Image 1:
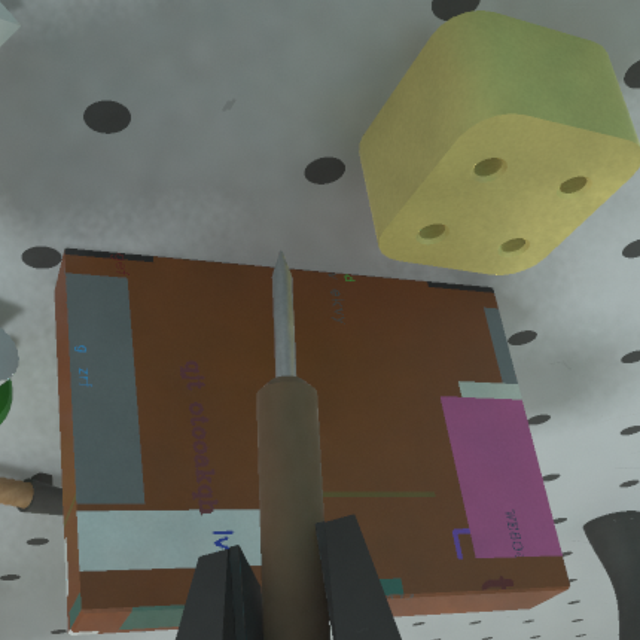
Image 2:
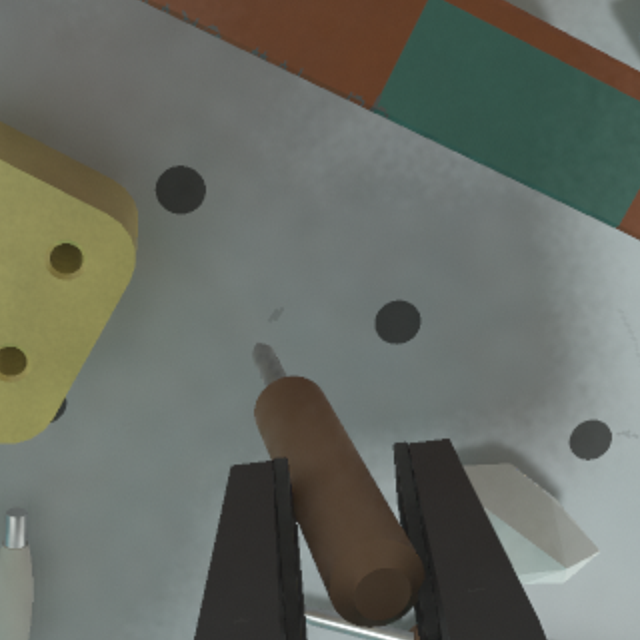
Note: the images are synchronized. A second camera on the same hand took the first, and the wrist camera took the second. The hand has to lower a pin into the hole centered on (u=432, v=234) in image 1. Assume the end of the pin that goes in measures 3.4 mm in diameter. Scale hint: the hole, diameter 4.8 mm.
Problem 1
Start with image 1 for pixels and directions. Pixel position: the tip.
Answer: (280, 251)
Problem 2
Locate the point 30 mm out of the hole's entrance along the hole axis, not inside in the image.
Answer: (466, 378)
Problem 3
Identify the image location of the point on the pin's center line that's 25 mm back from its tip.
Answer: (286, 383)
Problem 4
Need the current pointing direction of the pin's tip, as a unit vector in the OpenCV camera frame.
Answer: [-0.05, -0.92, 0.39]
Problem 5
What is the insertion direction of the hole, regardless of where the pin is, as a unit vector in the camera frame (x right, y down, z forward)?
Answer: [-0.14, -0.90, 0.41]
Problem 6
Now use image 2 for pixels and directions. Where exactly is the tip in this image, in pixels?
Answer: (257, 343)
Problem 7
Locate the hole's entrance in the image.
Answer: (66, 260)
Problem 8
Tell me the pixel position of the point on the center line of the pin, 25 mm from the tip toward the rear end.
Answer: (288, 405)
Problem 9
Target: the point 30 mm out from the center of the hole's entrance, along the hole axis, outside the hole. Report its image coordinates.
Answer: (49, 328)
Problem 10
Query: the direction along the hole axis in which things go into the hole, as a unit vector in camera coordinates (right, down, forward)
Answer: [-0.16, -0.32, 0.93]
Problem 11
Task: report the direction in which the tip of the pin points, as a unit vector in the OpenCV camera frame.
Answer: [-0.25, -0.30, 0.92]
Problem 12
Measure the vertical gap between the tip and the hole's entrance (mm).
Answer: 6.3
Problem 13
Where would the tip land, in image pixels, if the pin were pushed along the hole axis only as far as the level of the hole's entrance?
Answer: (255, 329)
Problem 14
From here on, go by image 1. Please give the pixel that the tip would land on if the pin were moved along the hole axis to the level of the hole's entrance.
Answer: (276, 221)
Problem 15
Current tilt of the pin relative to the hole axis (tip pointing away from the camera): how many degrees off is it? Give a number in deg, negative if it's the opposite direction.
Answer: -1
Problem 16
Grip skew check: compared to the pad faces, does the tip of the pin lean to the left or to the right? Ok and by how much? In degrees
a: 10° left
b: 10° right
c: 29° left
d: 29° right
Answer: b
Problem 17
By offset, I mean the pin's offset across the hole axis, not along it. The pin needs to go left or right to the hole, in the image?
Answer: Right
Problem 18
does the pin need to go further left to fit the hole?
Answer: no
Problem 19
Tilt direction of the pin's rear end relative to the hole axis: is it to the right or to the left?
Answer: Left
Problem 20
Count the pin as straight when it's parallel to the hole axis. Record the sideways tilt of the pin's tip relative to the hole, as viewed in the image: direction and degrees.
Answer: Right, 6°
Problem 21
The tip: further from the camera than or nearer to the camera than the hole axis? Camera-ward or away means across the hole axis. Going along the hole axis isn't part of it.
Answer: Nearer
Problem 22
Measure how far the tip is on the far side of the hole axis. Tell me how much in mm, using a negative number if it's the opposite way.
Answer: -13.9
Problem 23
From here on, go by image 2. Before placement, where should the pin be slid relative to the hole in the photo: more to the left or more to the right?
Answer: It should be slid more to the left.
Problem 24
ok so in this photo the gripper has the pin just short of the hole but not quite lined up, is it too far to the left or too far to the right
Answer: too far to the right
